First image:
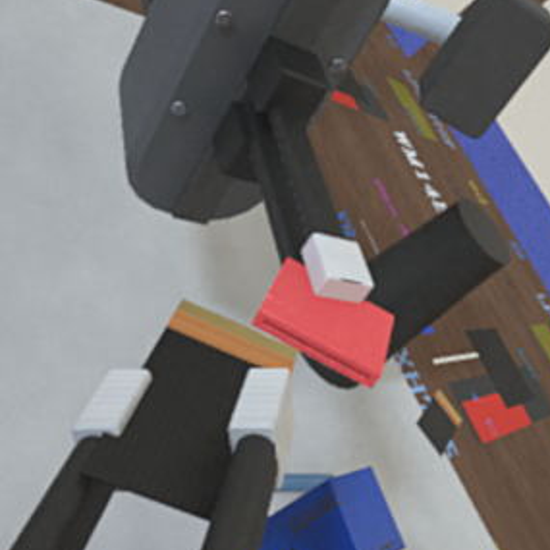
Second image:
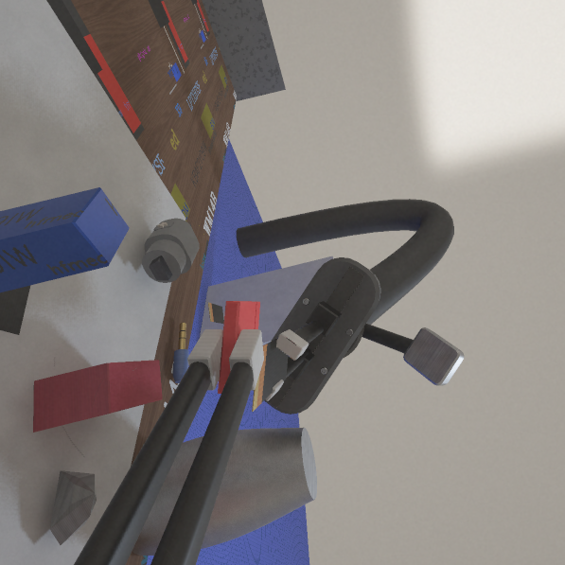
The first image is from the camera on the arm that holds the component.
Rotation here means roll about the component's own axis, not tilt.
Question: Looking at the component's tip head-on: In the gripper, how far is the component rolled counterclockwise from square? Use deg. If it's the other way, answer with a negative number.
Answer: 29
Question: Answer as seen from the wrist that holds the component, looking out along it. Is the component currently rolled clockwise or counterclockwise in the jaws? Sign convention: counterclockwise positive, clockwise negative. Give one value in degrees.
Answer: -29
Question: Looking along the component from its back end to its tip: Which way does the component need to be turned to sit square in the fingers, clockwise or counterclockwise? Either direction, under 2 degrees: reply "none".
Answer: counterclockwise
